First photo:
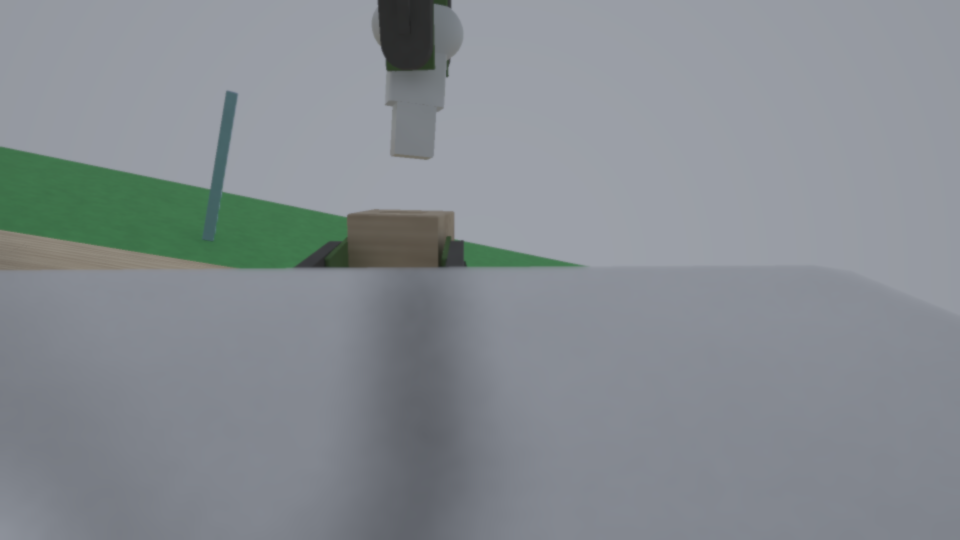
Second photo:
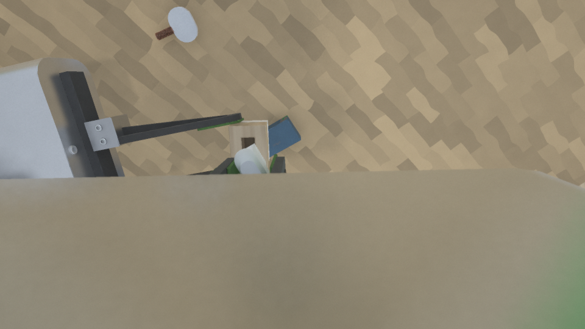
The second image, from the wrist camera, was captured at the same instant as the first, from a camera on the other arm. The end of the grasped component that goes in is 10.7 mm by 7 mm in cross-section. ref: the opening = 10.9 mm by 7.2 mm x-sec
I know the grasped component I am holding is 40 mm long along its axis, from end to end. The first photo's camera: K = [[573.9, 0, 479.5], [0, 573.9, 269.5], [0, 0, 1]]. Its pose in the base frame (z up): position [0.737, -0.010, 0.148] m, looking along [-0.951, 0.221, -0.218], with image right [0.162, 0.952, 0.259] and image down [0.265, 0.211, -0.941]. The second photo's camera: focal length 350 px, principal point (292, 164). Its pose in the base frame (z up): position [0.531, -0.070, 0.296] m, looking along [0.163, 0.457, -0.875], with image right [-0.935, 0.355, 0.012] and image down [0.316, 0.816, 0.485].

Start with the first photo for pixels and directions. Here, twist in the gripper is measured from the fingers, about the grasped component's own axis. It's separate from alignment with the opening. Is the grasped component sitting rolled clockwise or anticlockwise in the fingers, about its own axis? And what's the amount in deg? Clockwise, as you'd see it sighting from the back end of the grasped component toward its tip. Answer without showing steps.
28° anticlockwise
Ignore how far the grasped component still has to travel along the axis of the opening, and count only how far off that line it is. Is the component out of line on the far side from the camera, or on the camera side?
On the far side from the camera, 3.7 mm.
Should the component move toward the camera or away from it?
toward
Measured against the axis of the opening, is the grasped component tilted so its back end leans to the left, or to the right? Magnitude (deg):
3° right
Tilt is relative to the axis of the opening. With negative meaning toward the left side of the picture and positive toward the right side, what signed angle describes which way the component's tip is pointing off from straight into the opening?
-3°
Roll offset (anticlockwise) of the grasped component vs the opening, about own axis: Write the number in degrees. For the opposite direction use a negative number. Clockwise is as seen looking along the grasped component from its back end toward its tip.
28
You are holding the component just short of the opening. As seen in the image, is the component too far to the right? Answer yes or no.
Yes
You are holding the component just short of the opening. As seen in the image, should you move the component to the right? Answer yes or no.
No
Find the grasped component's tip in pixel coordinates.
(411, 157)
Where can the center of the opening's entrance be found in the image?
(403, 212)
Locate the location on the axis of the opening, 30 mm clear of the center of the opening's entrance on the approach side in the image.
(402, 97)
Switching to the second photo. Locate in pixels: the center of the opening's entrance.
(248, 147)
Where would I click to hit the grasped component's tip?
(253, 155)
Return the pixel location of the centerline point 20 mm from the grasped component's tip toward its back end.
(254, 166)
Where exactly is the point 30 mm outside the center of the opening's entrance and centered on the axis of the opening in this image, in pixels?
(242, 160)
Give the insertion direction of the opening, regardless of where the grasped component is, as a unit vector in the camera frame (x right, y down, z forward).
[-0.02, -0.25, 0.97]
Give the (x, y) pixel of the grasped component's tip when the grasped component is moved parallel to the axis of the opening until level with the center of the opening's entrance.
(256, 149)
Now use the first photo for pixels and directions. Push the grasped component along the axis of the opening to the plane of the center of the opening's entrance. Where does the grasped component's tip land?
(411, 211)
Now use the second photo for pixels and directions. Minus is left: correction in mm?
-4.3 mm
